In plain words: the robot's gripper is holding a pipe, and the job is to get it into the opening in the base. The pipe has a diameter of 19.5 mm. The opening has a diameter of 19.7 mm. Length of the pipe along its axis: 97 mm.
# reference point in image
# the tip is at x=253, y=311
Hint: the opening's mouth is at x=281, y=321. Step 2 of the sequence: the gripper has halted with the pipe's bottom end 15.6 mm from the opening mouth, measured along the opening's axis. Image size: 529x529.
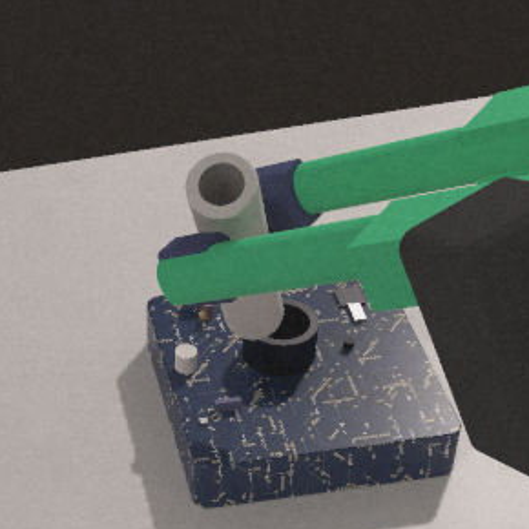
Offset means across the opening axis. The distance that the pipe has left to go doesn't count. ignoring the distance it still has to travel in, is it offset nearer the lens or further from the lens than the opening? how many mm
nearer the lens, 15 mm

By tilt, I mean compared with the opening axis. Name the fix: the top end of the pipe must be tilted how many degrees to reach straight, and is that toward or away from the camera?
31 degrees away from the camera

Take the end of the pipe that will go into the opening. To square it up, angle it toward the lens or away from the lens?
Toward the lens

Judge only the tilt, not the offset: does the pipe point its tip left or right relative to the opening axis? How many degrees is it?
right, 6°

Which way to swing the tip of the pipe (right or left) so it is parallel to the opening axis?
left
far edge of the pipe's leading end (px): x=254, y=284
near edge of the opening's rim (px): x=280, y=339
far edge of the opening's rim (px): x=282, y=303
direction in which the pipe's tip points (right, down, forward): [0.19, 0.26, 0.95]
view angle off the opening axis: 51°
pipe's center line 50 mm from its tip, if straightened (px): x=261, y=183
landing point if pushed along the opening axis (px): x=251, y=348
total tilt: 32°
